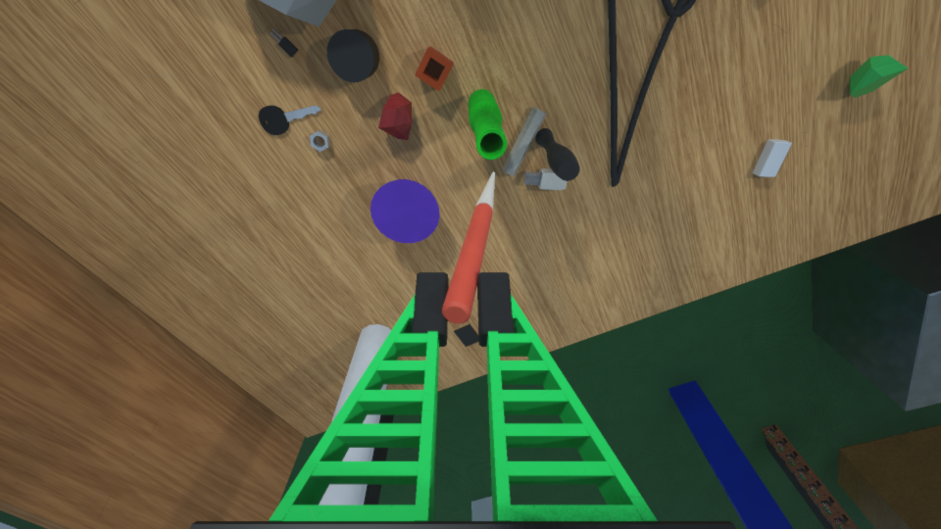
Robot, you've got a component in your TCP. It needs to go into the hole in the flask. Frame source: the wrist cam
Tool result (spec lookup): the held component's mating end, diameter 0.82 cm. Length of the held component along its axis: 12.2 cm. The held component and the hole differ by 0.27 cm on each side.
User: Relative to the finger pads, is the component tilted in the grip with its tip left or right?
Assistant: right
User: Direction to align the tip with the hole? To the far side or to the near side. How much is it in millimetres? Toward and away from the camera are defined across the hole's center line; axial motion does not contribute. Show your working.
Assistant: Tip at (493, 173), hole at (491, 144)
Gap along the axis ≈ 23.0 mm
Pushed straight in, it lands at (491, 160)
Its miss has a component of 15.6 px to the far side
Scale that way ≈ 1.66 px/mm
Offset = 15.6 / 1.66 = 9.4 mm
Answer: near side, 9.4 mm
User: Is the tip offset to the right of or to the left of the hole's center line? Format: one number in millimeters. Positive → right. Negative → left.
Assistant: -2.5
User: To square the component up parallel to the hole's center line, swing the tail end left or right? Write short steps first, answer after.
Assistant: Tip at (493, 173)
50 mm back along its center line: (483, 210)
If it were straight, that would be at (501, 211)
The difference has a component of 17.3 px left
At about 2.28 px/mm, that's 17.3 / 2.28 = 7.6 mm
Its tail end leans asin(7.6 / 50) = 9° that way, so its tip points right
Answer: right
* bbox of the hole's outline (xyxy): [480, 132, 503, 156]
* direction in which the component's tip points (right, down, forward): [0.16, -0.54, 0.83]
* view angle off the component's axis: 19°
